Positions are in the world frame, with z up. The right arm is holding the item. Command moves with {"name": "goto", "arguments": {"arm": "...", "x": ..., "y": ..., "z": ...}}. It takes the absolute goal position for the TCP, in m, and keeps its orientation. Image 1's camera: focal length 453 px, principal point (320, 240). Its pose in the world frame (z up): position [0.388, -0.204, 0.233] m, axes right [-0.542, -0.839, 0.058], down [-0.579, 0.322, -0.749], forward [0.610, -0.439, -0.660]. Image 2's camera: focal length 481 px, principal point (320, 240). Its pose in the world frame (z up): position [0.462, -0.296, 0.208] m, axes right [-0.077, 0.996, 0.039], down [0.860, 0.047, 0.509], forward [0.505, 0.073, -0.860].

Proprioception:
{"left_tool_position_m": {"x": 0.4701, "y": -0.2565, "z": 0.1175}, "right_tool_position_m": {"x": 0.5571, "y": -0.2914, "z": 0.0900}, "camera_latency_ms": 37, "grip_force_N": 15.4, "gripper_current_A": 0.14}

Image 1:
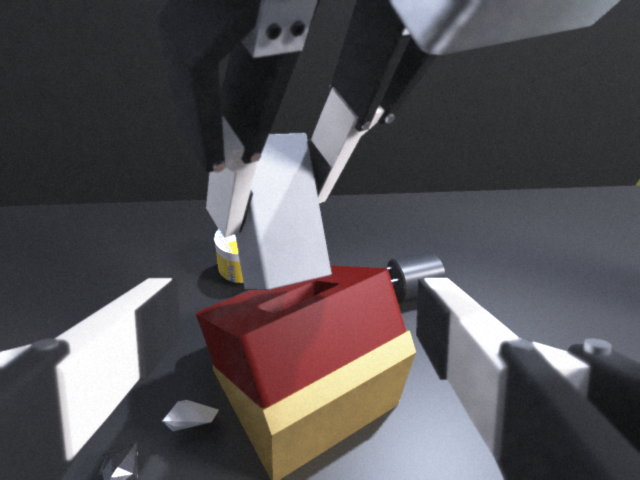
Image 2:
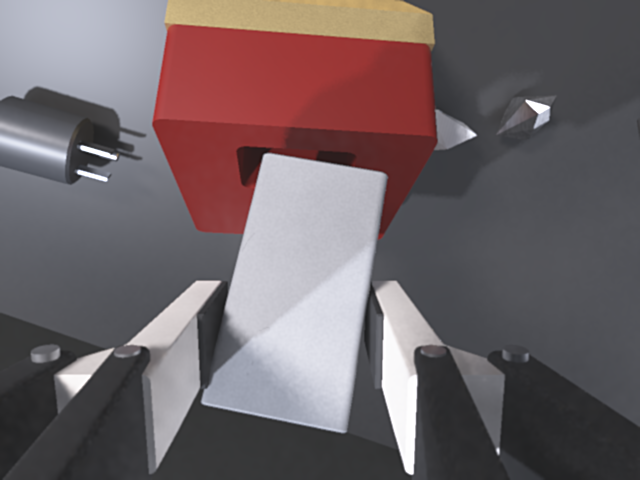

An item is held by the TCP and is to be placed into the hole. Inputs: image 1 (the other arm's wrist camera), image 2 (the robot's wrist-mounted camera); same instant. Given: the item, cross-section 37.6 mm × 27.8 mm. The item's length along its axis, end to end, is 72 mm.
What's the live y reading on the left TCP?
-0.2565 m
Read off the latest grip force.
15.4 N
